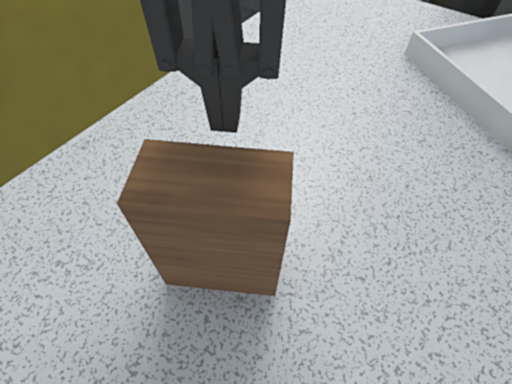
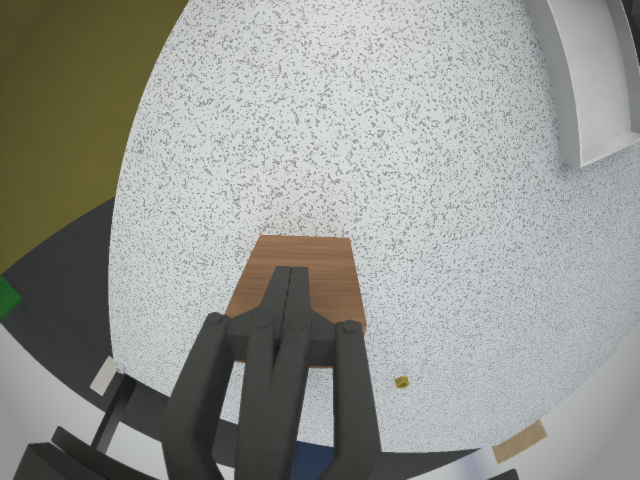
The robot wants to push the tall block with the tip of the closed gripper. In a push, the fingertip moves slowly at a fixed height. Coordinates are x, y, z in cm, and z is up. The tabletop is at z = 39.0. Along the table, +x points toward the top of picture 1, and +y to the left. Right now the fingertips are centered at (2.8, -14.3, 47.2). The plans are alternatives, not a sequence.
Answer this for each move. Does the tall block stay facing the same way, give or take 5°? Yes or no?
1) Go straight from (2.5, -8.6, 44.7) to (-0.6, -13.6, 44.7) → Yes
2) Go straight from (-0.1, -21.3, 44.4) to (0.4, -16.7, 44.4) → No
